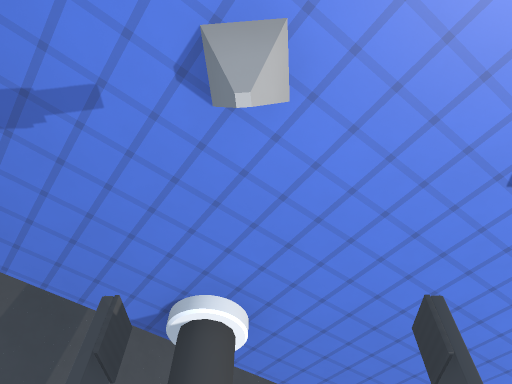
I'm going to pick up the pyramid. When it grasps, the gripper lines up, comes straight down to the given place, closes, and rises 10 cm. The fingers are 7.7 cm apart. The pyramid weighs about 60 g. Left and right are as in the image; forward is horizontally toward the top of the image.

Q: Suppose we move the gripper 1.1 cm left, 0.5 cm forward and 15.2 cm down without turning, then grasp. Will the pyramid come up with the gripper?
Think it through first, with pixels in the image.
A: Open fingertips: (183, 82) and (315, 79)
Their height above the table: 3.6 cm
Way in: clear.
The fingers overlap it by 2.1 cm from their tips.
Width at the pads: 2.5 cm
Once gripped, the pads press on it about 20° from head-on.
Weight: about 60 g
Center of mass: (246, 74), 0.3 cm horizontally from the middle of where it's gripped
The pads can hold that.
Answer: Yes.

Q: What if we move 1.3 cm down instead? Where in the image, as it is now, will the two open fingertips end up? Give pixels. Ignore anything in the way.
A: (139, 273) and (402, 272)

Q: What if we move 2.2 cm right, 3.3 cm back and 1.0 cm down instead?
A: (218, 344) and (447, 345)

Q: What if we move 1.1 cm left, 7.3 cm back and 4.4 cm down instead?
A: (162, 324) and (322, 324)

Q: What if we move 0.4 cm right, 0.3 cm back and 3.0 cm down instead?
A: (168, 241) and (398, 239)
